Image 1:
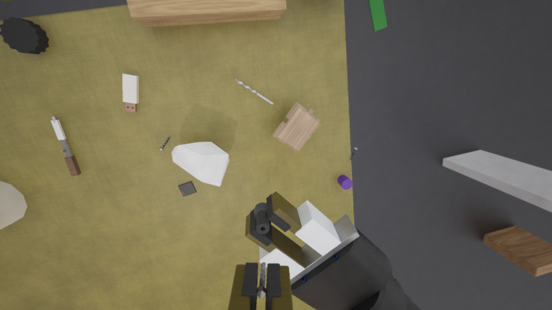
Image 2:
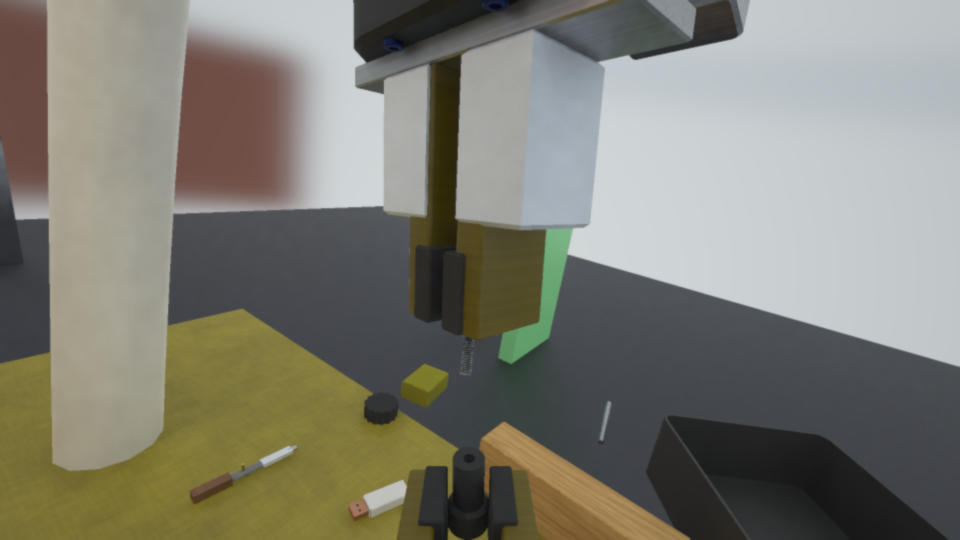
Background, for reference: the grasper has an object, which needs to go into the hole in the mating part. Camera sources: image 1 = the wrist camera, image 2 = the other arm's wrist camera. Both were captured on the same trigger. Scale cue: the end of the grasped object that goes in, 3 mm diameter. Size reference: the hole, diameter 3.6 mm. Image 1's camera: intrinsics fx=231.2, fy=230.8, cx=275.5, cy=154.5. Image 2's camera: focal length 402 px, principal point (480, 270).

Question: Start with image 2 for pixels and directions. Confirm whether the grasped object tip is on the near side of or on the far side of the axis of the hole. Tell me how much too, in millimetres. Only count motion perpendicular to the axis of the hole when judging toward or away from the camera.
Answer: 1.2 mm to the near side
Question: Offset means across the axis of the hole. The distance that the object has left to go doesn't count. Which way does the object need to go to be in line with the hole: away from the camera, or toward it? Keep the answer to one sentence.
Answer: It needs to go away from the camera.
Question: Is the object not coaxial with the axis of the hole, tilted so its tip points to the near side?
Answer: yes
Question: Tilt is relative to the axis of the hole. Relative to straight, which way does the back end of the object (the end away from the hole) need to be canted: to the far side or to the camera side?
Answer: Camera side
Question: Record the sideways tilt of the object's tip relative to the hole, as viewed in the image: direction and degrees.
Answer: Left, 4°
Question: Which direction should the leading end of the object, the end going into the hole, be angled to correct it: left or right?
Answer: right
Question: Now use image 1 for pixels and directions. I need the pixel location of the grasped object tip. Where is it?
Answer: (263, 263)
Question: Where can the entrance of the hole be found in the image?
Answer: (262, 229)
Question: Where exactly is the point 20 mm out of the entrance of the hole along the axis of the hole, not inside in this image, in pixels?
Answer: (263, 251)
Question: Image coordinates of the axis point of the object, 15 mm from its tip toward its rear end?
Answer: (262, 283)
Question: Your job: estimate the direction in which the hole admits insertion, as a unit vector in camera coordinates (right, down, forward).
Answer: [-0.07, -0.40, 0.91]
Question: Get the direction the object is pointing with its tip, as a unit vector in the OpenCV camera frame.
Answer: [0.01, -0.22, 0.97]
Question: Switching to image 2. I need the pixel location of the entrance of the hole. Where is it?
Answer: (468, 458)
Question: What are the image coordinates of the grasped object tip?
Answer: (465, 373)
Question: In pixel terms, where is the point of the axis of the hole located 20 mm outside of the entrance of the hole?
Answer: (469, 398)
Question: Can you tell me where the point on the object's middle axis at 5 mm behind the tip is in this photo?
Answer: (467, 355)
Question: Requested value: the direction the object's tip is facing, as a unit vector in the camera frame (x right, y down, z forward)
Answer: [-0.09, 0.99, 0.09]
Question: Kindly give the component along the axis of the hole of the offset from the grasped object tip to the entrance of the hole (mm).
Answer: 28.3
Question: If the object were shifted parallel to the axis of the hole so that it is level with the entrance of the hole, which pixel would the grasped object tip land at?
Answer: (464, 461)
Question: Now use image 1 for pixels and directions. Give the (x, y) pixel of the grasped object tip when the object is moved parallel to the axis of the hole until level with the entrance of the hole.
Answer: (262, 230)
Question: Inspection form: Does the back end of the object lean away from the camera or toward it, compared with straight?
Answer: The back end leans 11° toward the camera.
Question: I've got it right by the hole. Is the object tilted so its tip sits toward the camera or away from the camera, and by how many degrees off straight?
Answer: Tip away from the camera, 11°
